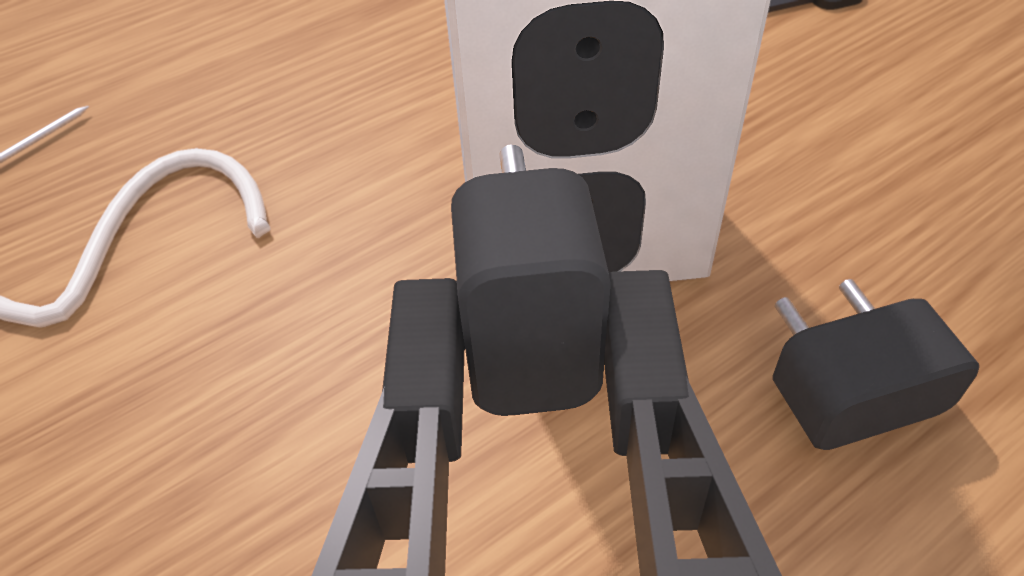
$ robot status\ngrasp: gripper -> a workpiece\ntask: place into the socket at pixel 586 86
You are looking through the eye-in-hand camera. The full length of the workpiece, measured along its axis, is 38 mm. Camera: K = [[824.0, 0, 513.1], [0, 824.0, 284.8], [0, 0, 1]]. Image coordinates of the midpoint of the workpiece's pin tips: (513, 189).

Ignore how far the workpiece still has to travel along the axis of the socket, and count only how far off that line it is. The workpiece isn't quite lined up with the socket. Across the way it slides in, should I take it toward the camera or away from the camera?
away
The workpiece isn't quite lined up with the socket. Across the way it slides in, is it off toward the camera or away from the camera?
toward
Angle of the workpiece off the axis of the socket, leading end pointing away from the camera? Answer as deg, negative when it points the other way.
0
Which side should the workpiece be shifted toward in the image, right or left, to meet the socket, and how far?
Right, 19.1 mm
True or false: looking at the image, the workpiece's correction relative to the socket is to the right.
True
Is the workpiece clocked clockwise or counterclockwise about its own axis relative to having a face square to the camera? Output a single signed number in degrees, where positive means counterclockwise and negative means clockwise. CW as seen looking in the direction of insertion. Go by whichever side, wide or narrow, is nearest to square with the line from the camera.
-4
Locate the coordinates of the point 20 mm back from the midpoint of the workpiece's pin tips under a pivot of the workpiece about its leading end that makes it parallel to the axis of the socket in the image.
(524, 267)
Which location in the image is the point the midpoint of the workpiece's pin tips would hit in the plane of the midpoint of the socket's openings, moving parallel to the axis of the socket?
(498, 90)
